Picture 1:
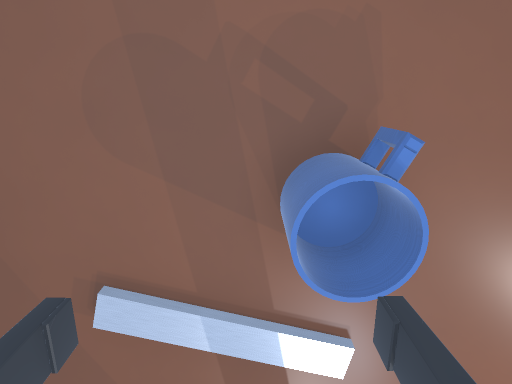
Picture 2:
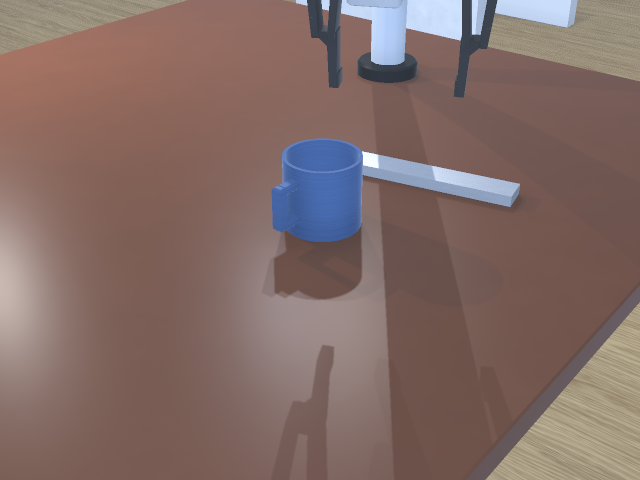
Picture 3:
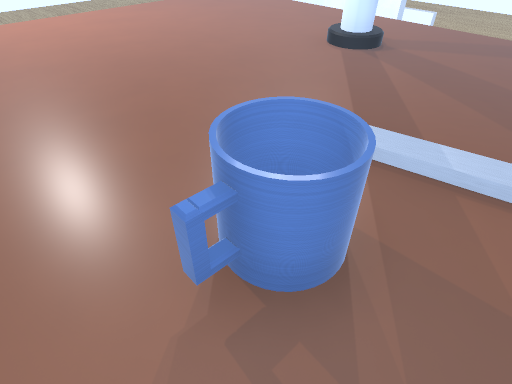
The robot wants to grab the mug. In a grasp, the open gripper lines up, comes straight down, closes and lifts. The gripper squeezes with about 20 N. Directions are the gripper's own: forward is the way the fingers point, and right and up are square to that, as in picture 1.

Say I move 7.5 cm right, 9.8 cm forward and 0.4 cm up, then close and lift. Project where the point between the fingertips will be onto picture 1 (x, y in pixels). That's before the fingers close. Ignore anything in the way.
(354, 216)

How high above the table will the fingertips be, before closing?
5.7 cm

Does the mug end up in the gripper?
Yes

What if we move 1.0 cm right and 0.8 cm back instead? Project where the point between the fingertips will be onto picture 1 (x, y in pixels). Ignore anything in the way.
(254, 333)

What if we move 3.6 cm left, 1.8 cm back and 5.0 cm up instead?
(83, 202)

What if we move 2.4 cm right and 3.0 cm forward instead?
(283, 276)

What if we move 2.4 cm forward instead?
(230, 284)

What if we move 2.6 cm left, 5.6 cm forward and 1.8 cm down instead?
(187, 281)

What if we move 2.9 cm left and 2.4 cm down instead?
(150, 375)

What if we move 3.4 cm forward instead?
(231, 272)
